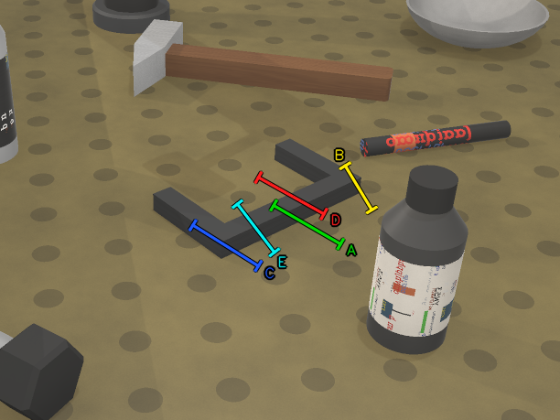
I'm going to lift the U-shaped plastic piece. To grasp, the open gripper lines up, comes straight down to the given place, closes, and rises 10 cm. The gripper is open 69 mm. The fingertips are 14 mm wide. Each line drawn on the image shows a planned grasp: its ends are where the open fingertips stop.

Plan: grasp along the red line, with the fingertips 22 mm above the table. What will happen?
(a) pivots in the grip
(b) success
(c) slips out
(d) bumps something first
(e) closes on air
e
